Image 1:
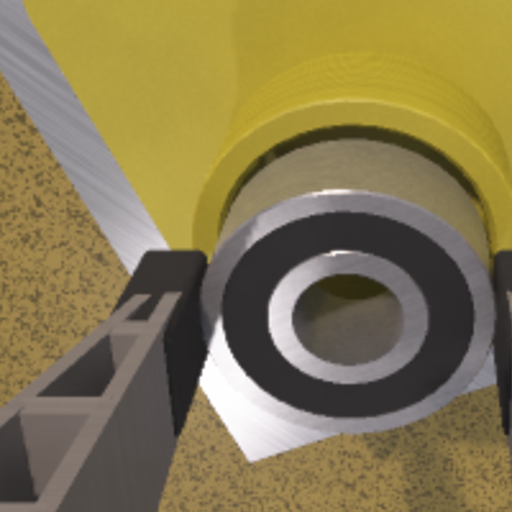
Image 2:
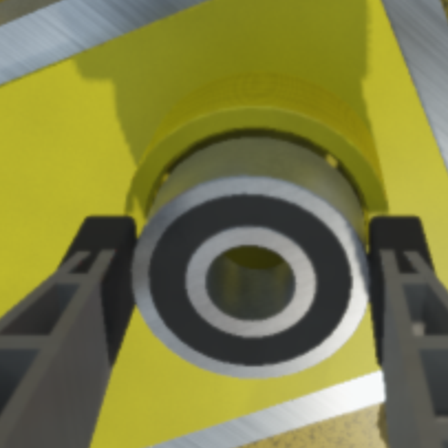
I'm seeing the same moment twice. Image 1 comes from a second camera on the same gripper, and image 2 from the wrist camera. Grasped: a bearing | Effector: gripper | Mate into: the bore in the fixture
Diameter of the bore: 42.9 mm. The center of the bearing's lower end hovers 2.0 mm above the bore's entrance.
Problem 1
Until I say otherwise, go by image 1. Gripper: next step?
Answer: It's lined up and straight, so push it straight in.
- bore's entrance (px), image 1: (357, 249)
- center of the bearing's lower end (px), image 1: (355, 258)
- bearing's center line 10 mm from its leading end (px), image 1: (350, 300)
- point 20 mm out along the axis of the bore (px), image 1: (346, 337)
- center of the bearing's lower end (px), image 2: (257, 235)
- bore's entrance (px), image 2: (257, 229)
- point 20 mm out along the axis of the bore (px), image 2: (248, 298)
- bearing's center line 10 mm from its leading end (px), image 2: (252, 267)
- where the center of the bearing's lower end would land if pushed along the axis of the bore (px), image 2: (258, 229)
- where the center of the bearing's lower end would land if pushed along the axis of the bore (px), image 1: (355, 250)
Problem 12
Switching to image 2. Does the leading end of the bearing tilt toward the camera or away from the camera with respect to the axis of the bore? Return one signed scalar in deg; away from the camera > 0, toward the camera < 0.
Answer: -0.1
